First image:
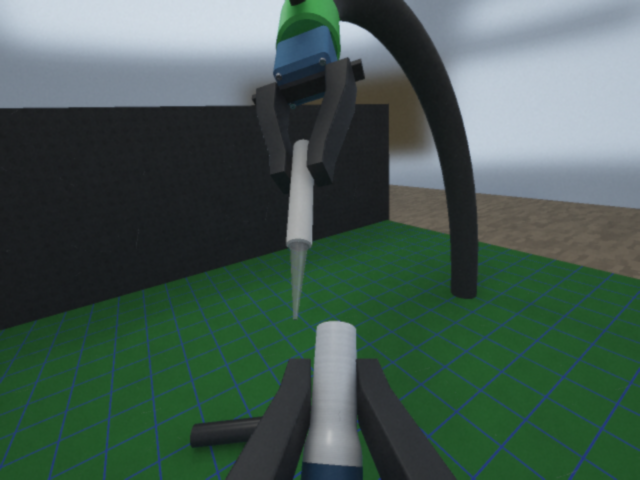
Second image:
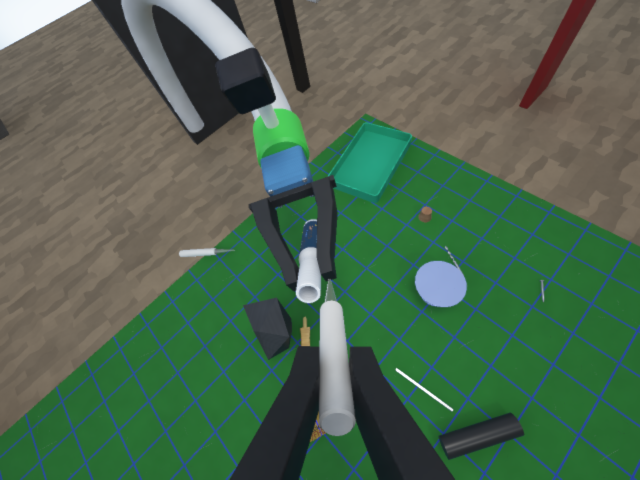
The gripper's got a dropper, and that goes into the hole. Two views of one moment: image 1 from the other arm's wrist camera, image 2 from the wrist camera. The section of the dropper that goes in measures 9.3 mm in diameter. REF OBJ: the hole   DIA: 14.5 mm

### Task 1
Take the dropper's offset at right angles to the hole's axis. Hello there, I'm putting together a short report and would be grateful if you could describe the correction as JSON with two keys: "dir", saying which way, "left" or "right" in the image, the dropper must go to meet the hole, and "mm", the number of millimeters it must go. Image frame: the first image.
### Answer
{"dir": "right", "mm": 19.5}
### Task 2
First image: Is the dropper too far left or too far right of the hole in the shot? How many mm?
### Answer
Left, 19.5 mm
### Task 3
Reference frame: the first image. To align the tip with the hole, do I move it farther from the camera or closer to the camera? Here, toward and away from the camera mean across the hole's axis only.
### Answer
Farther
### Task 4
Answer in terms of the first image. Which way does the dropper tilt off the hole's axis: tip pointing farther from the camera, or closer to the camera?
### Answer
Farther
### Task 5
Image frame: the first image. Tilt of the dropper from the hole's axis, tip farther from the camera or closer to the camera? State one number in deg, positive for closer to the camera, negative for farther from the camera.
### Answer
-7.7
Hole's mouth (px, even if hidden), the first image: (336, 328)
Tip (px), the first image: (295, 319)
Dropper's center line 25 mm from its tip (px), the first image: (297, 269)
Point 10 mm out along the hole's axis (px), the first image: (336, 308)
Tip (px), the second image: (329, 279)
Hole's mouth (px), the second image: (308, 293)
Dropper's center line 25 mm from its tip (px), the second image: (330, 298)
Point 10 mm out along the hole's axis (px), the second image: (307, 302)
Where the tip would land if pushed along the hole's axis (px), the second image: (329, 279)
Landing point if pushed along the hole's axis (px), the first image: (295, 320)
